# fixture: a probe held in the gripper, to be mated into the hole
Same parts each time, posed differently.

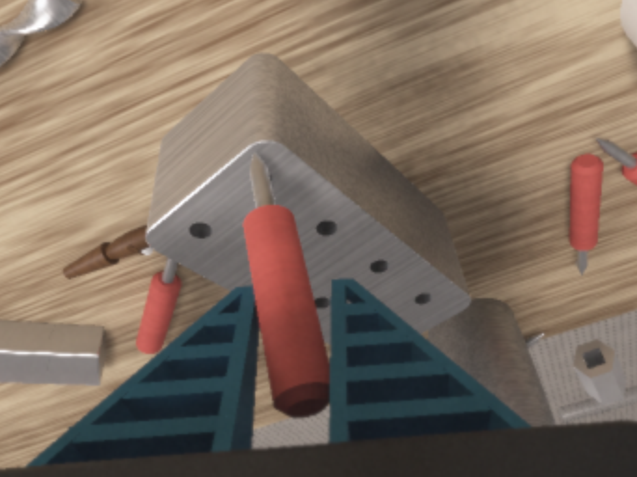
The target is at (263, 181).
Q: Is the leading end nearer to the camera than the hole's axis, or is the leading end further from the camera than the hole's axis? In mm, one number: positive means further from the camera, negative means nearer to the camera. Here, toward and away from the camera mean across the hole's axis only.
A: -9.5

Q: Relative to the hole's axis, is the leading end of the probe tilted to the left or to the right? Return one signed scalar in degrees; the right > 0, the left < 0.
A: -7

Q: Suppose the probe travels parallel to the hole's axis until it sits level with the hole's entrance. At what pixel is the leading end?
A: (254, 151)

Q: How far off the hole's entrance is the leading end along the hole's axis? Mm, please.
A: 0.2 mm

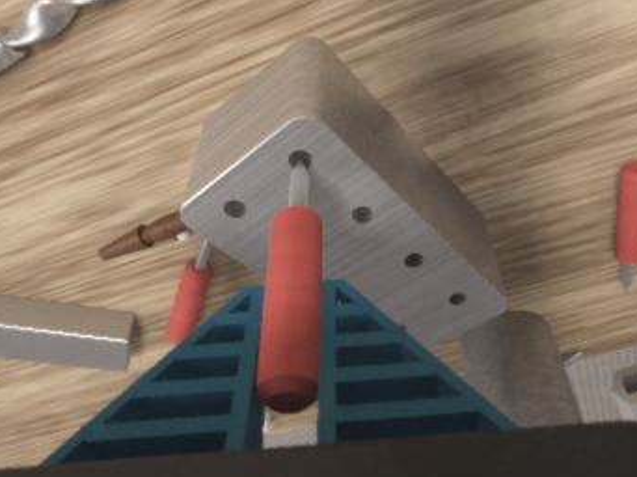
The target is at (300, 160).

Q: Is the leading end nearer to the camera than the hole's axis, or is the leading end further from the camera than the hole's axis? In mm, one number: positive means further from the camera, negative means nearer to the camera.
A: 0.0

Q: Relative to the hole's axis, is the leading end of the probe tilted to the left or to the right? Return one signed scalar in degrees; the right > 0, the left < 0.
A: 0

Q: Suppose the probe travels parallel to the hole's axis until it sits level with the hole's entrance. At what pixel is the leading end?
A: (300, 160)

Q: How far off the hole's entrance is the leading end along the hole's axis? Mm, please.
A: 0.1 mm
